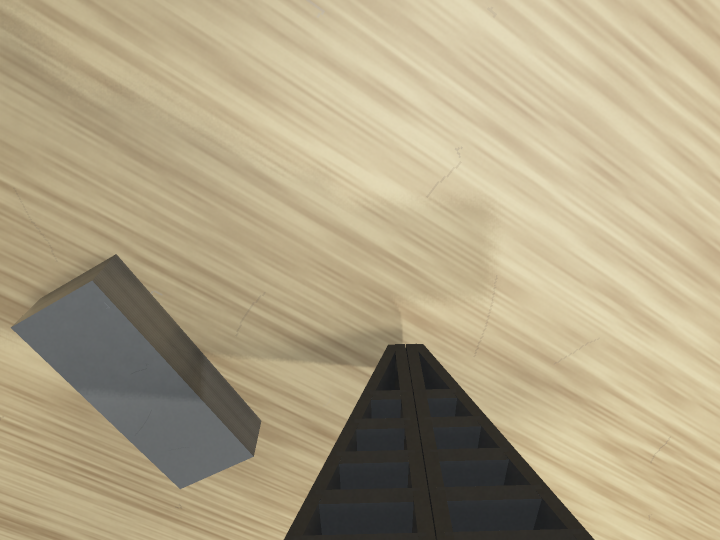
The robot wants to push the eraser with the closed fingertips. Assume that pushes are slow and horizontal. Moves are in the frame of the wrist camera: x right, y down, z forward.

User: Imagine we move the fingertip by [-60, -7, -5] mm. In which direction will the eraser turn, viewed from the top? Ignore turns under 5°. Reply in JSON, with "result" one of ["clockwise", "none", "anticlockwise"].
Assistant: {"result": "anticlockwise"}

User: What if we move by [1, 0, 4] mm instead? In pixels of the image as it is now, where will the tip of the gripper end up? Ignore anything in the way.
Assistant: [405, 364]

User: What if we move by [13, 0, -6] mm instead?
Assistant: [464, 373]
